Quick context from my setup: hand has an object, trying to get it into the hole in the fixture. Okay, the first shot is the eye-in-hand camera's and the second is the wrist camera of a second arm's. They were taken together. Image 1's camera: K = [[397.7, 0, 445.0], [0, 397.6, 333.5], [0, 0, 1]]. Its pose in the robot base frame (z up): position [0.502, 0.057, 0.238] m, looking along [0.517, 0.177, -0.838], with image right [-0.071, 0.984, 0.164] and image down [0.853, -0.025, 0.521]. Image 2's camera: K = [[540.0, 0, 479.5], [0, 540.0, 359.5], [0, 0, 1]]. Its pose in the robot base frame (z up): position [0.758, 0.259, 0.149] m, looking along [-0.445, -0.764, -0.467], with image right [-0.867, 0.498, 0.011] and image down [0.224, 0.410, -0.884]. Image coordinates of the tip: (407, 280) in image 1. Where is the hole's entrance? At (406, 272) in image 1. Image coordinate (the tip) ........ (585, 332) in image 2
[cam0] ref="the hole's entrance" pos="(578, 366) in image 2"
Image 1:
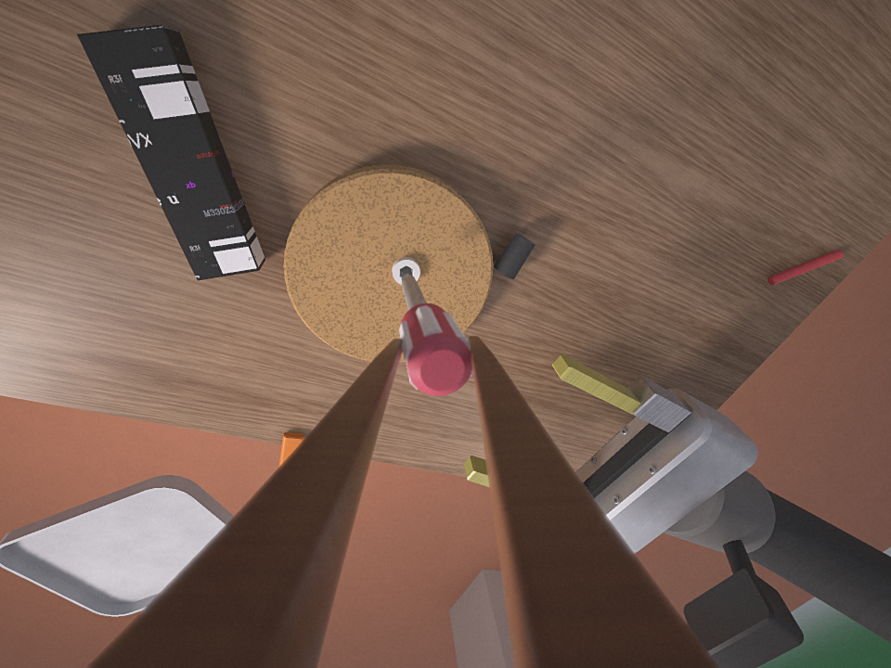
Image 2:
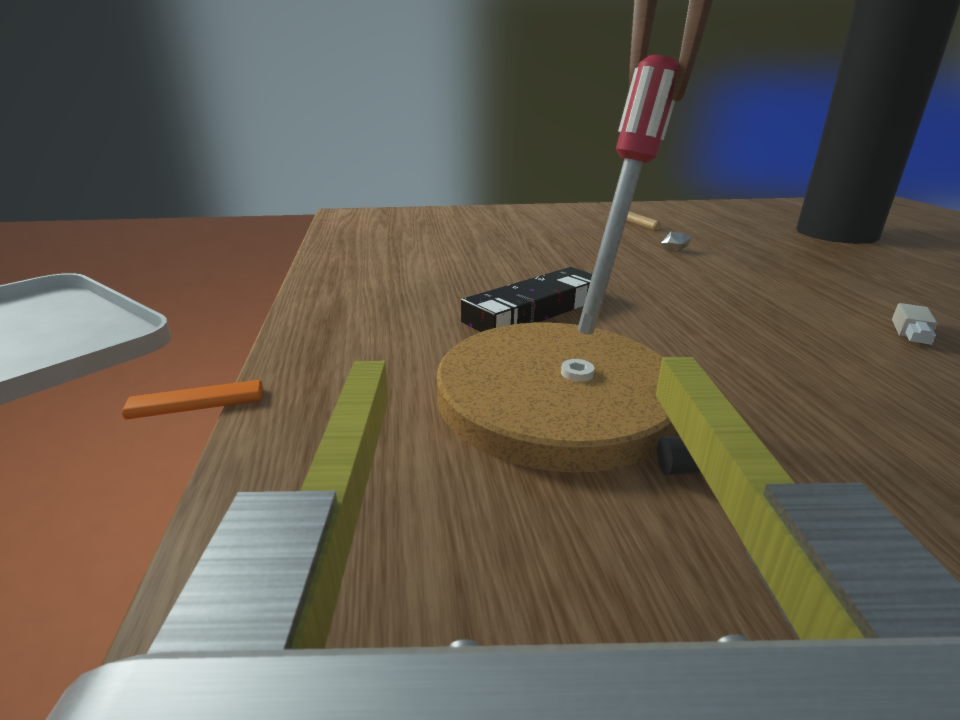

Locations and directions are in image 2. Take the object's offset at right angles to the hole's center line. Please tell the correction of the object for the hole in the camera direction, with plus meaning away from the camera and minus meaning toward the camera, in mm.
-2 mm

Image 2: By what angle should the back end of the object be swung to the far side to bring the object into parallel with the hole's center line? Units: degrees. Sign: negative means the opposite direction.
-9

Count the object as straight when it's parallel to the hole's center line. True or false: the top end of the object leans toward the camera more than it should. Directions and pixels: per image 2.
False

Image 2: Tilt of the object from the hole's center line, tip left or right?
left

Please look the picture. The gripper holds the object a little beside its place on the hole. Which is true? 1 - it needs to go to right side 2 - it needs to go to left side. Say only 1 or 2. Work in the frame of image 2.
2
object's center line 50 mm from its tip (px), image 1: (416, 303)
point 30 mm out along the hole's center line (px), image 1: (411, 295)
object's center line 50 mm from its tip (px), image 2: (613, 231)
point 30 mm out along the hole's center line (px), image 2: (584, 311)
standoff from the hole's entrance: 18 mm
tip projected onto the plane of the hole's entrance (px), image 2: (581, 364)
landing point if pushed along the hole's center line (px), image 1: (405, 268)
